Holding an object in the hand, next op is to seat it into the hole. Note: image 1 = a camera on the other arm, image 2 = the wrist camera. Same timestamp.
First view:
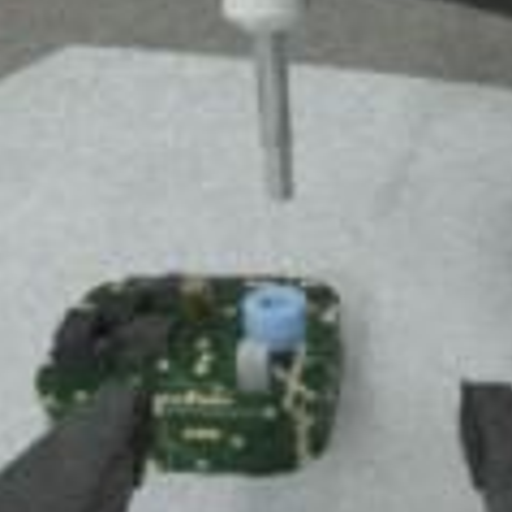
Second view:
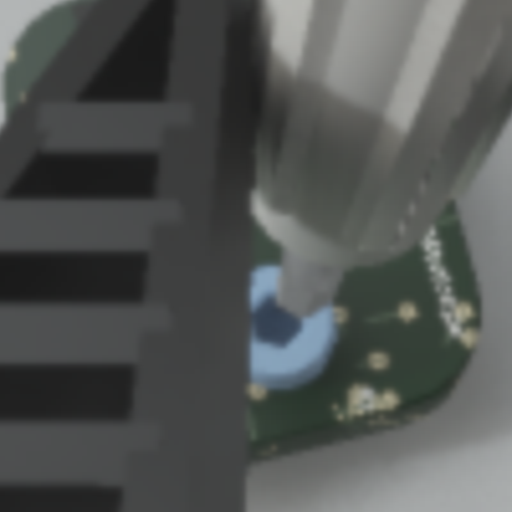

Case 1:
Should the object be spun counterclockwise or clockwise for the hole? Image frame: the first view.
Counterclockwise
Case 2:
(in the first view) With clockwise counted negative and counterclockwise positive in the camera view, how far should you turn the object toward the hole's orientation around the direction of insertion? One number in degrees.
+14.5°
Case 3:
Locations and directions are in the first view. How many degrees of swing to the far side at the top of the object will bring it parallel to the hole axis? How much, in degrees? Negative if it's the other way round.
-6.4
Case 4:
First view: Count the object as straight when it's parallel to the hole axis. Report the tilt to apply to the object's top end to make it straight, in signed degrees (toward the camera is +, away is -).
+6.4°
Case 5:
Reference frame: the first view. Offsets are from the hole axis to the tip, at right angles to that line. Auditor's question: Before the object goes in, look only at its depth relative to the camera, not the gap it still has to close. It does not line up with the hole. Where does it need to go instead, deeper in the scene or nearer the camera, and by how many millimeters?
Nearer the camera, 2 mm
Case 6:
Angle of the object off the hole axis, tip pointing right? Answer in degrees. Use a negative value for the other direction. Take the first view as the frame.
-0.9
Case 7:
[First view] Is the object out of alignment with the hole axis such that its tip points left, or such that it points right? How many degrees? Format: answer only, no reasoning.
0.9° left
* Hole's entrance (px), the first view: [274, 300]
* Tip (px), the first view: [280, 197]
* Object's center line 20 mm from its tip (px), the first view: [273, 93]
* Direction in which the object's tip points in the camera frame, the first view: [0.06, 0.90, 0.43]
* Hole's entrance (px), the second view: [277, 320]
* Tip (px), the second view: [303, 291]
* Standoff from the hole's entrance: 21 mm
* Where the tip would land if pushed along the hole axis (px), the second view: [307, 335]
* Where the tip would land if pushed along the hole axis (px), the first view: [289, 293]
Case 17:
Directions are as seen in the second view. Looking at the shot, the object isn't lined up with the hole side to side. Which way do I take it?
Left
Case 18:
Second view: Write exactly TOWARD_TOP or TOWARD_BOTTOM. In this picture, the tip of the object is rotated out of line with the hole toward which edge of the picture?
TOWARD_BOTTOM
